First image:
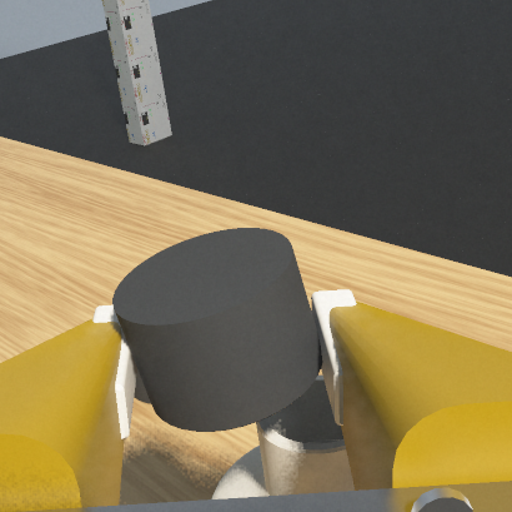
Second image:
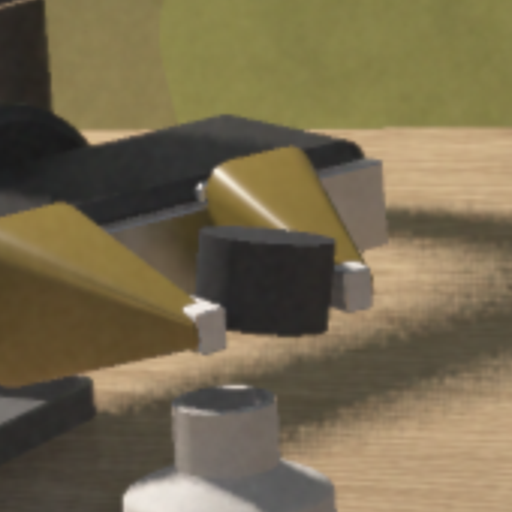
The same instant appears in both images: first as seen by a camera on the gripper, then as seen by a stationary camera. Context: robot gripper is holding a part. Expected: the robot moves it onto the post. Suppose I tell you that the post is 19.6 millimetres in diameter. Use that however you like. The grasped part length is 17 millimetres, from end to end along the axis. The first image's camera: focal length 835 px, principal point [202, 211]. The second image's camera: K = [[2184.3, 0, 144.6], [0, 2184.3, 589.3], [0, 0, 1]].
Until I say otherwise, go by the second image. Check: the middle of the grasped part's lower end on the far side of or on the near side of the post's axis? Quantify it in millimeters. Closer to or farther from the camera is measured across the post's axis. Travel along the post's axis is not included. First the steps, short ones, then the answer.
The second image: leading end at [260, 325], post at [224, 398]
The first image: leading end at [236, 374], post at [319, 409]
Let g be the gap along the axis, d the offset away from the second image's camera, and s the offset to the right in the second image
s ≈ 7.4 mm
In the second image it looks 13.4 mm out along the axis: 0.97 g + 0.26 d = 13.4
In the first image it looks 6.0 mm out along the axis: 0.81 g - 0.52 d + 0.26 s = 6.0
Solving: g = 11.2 mm, d = 9.7 mm
=> 9.7 mm to the far side
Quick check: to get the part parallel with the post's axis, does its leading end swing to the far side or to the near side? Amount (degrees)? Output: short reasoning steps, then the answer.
If it were straight, the part would be seen about 77° from end-on
It's seen about 81° from end-on
Its back end leans 81 - 77 = 4° to the far side, so its leading end points to the near side
=> 4° to the far side
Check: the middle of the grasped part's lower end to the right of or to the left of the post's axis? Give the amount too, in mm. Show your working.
Leading end at [260, 325], post at [224, 398]
Gap along the axis ≈ 11.3 mm
Pushed straight on, it lands at [262, 383]
Its miss has a component of 39.3 px right
Scale that way ≈ 5.33 px/mm
Offset = 39.3 / 5.33 = 7.4 mm
=> 7.4 mm right
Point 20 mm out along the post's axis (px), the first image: [305, 293]
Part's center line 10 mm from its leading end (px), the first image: [216, 314]
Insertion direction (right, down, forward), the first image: [0.15, 0.92, 0.37]
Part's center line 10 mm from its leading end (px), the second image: [264, 272]
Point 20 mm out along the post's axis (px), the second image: [219, 292]
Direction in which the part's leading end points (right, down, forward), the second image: [-0.07, 0.96, 0.27]
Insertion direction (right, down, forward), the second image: [0.06, 0.94, 0.34]
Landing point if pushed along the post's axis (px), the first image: [246, 438]
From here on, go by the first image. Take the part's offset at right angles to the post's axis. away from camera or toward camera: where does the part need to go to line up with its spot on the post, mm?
away from camera, 4.9 mm
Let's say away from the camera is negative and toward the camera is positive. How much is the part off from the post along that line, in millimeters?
+4.9 mm
